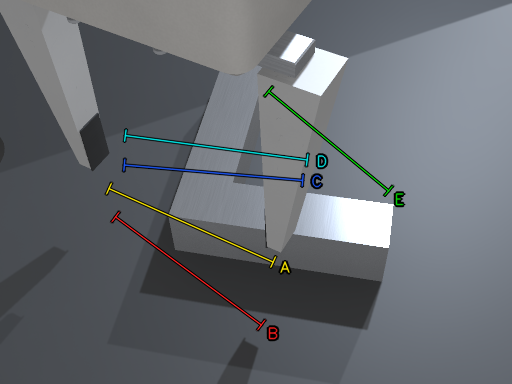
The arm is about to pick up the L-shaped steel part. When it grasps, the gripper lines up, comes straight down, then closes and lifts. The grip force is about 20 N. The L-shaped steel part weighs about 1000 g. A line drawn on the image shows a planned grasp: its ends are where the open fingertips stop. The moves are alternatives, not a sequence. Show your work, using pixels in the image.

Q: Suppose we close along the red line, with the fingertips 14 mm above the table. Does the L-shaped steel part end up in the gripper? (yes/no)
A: Open fingertips: (115, 216) and (261, 324)
Way in: clear.
Between the pads: nothing. They close 4 mm to the side of it.
Answer: no

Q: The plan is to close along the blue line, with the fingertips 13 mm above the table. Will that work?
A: Open fingertips: (124, 165) and (302, 180)
Way in: clear.
The fingers overlap it by 14 mm from their tips.
Width at the pads: 24 mm
Once gripped, the pads press on it head-on.
Weight: about 1000 g
Center of mass: (254, 172), 19 mm horizontally from the middle of where it's gripped
The pads can hold that.
Answer: Yes
